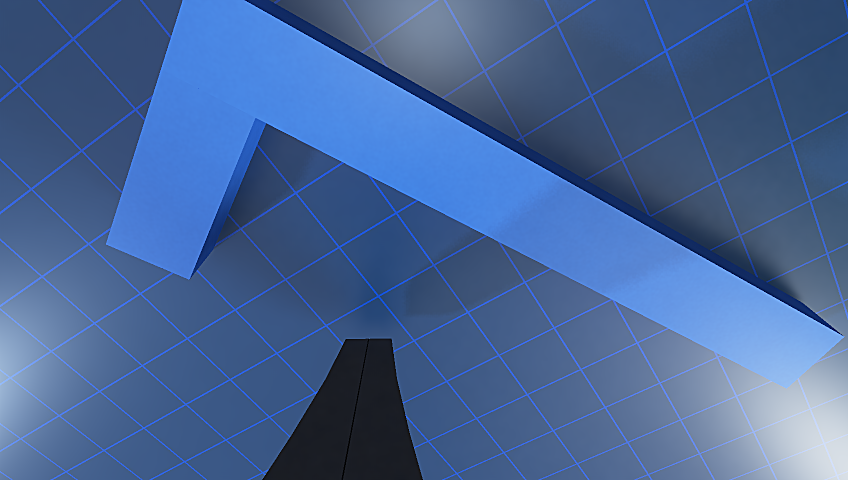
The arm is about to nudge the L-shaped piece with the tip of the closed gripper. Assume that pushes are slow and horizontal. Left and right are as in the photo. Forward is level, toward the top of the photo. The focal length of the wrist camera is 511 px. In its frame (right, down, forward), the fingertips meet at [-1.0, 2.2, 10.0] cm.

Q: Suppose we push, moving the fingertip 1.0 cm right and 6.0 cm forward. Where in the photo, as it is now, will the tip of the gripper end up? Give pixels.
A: [422, 19]

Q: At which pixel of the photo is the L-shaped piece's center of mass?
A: [471, 200]

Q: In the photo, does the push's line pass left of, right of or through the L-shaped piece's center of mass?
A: Left of it

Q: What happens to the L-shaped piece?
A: It slides, and turns clockwise by about 20° (seen from above).

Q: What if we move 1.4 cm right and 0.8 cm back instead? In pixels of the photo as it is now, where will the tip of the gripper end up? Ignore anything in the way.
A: [440, 385]

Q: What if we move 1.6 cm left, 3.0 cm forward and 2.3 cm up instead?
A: [222, 278]

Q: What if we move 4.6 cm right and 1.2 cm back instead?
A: [596, 397]
